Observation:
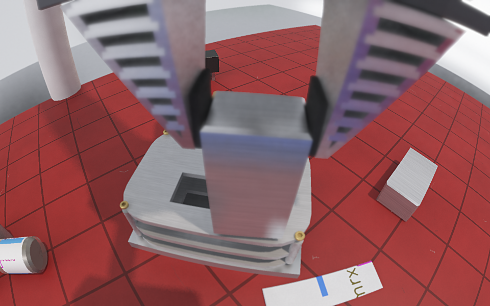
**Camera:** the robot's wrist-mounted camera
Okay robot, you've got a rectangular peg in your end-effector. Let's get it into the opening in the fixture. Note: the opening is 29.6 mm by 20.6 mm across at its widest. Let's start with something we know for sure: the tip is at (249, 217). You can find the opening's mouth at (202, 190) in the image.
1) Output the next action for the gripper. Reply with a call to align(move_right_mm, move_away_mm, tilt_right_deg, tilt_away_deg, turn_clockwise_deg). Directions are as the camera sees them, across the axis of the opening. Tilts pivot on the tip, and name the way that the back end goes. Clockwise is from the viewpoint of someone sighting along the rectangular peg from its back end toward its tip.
align(-21.4, 20.0, 0, 2, 5)
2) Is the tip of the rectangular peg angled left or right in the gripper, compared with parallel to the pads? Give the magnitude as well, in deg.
left, 1 deg
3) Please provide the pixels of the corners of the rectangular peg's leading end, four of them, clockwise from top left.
(222, 199), (278, 203), (278, 237), (217, 232)
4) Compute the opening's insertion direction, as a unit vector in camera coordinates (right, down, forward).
[-0.02, 0.74, 0.68]
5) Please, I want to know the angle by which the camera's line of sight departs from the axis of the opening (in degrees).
39 deg
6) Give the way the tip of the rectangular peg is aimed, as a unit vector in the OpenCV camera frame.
[-0.03, 0.71, 0.70]
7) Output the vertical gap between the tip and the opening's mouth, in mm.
3.0 mm
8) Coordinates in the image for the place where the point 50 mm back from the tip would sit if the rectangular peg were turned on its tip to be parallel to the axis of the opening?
(255, 129)
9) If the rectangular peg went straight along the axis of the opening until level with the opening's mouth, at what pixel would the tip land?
(249, 221)
